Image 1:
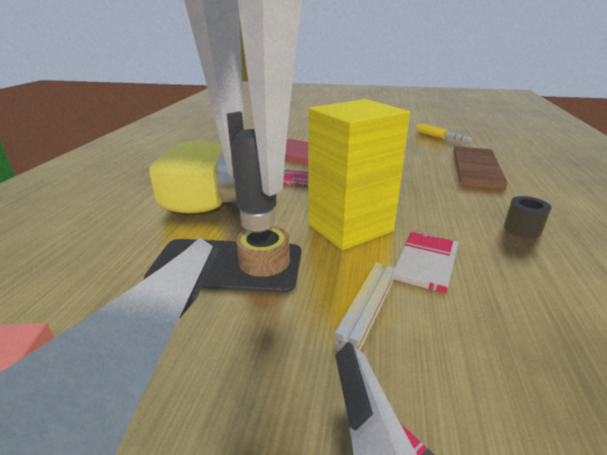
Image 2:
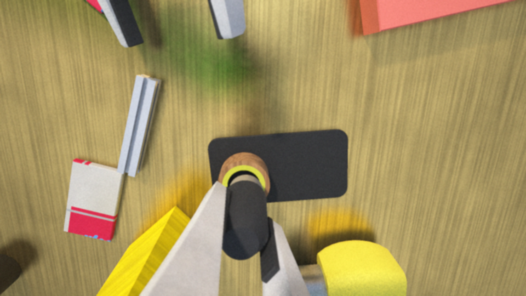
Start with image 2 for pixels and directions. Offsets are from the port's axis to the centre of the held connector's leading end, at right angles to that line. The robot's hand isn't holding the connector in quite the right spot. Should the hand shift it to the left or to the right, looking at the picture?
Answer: It should shift it to the left.
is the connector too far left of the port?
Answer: no
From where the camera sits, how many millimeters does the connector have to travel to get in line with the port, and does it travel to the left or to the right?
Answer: 1 mm, to the left
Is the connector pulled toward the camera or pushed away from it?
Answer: pulled
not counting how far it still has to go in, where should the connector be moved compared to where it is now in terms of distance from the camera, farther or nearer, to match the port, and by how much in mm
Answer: farther, 2 mm
